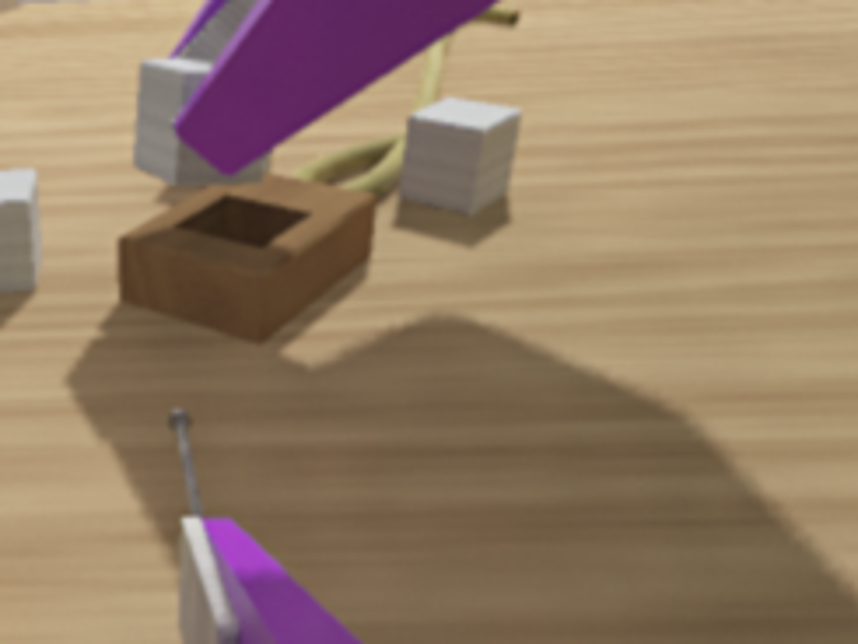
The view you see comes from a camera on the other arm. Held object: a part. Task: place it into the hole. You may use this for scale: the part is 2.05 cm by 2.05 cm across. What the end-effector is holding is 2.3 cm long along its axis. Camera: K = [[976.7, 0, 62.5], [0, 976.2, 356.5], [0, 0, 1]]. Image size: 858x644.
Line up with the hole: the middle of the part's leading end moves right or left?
right
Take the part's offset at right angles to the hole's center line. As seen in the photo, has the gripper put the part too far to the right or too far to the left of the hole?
It has put it too far to the left.
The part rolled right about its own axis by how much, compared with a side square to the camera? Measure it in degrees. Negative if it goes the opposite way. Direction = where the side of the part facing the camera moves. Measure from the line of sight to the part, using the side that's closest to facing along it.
29
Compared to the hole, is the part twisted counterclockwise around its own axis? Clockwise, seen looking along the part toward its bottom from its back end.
no
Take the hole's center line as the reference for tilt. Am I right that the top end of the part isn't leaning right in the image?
No
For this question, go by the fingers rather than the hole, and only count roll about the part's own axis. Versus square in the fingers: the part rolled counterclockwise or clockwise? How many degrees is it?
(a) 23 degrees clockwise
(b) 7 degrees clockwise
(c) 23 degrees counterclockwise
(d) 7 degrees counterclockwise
c
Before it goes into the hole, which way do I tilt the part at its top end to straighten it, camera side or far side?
Camera side
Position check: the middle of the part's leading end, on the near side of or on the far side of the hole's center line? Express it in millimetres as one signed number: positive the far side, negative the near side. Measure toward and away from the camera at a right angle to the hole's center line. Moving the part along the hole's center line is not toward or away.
-4
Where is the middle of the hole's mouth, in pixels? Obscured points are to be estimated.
(243, 219)
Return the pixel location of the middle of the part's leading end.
(195, 176)
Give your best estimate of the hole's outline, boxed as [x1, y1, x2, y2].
[171, 194, 314, 248]
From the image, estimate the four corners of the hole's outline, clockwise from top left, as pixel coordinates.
(171, 226), (226, 194), (314, 213), (262, 248)
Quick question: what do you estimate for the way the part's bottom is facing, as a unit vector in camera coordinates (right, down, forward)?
[-0.04, 0.93, 0.37]
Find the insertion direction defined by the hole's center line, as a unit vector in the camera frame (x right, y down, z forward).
[0.06, 0.86, 0.50]
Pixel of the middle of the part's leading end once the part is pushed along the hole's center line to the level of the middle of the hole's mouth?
(195, 227)
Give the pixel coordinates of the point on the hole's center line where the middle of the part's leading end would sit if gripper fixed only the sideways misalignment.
(244, 168)
